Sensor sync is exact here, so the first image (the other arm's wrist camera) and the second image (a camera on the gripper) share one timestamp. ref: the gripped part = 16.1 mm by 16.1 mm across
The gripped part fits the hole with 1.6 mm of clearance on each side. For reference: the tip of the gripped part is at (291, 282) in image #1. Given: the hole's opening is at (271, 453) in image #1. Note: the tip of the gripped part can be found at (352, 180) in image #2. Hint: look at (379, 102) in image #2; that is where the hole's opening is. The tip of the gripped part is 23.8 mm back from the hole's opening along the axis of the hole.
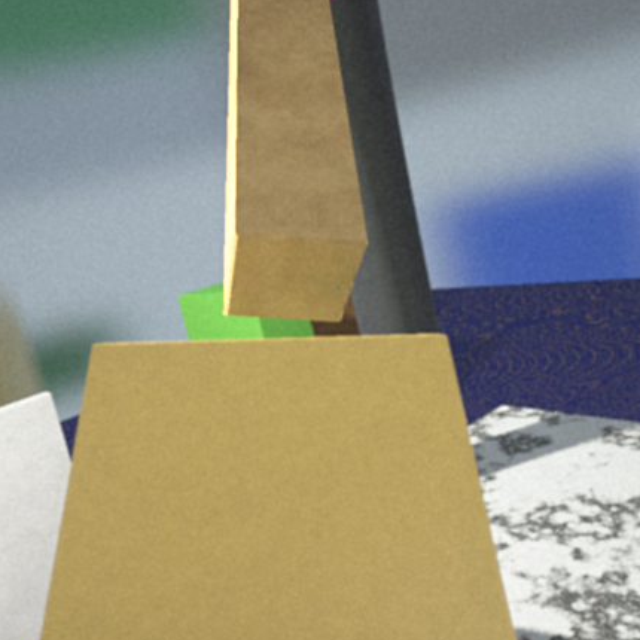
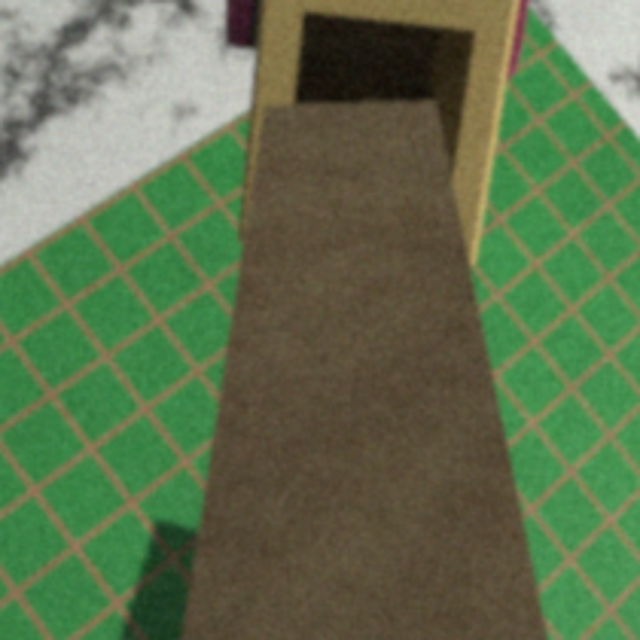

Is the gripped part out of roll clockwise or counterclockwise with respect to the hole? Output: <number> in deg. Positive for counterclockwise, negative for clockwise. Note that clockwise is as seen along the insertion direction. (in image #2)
8
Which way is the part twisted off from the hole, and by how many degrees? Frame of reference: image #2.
Counterclockwise, 8°
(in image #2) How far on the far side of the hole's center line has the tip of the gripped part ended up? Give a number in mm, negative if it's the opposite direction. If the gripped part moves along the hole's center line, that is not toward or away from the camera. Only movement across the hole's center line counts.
-0.3
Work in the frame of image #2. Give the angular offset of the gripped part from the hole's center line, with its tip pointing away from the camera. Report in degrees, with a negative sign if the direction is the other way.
0
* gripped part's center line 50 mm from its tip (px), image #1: (278, 64)
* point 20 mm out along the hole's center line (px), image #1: (267, 305)
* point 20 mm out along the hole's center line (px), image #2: (384, 168)
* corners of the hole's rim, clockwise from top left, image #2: (303, 10), (476, 30), (451, 189), (285, 172)
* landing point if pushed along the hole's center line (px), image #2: (351, 101)
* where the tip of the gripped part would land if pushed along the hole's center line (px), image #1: (301, 453)
